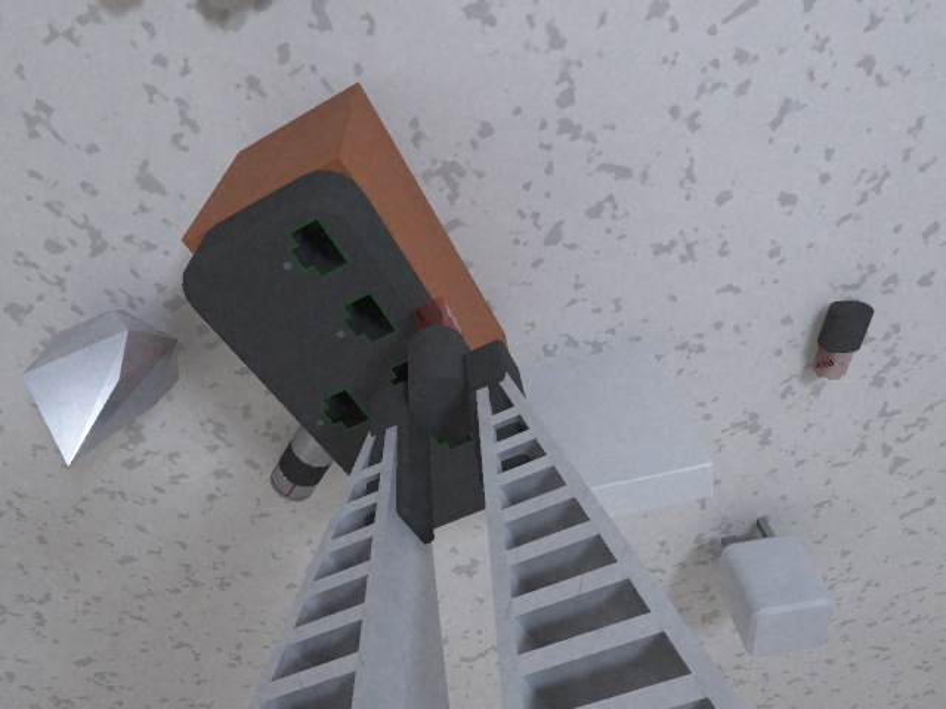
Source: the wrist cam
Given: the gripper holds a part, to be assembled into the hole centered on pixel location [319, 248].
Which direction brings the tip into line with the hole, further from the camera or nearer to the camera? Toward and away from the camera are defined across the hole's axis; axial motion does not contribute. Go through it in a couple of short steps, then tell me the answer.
Tip at (440, 319), hole at (319, 248)
Gap along the axis ≈ 2.1 mm
Pushed straight in, it lands at (440, 315)
Its miss has a component of 56.9 px further from the camera
Scale that way ≈ 3.74 px/mm
Offset = 56.9 / 3.74 = 15.2 mm
Answer: nearer
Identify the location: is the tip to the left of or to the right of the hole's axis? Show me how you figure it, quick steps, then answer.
Tip at (440, 319), hole at (319, 248)
Gap along the axis ≈ 2.1 mm
Pushed straight in, it lands at (440, 315)
Its miss has a component of 124.5 px to the right
Scale that way ≈ 4.32 px/mm
Offset = 124.5 / 4.32 = 28.8 mm
Answer: right
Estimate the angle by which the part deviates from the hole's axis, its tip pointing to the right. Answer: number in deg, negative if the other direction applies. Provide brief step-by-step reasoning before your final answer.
Tip at (440, 319)
30 mm back along its center line: (444, 397)
If it were straight, that would be at (446, 400)
The difference has a component of 2.4 px to the left
At about 4.93 px/mm, that's 2.4 / 4.93 = 0.5 mm
Its rear end leans asin(0.5 / 30) = 1° that way, so its tip points to the right
Answer: 1
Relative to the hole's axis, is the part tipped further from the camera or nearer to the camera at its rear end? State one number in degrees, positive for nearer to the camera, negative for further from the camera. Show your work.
If it were straight, the part would be seen about 33° from end-on
It's seen about 32° from end-on
Its rear end leans 33 - 32 = 1° nearer to the camera, so its tip points further from the camera
Answer: 1
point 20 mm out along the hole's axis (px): (307, 294)
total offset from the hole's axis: 32.6 mm
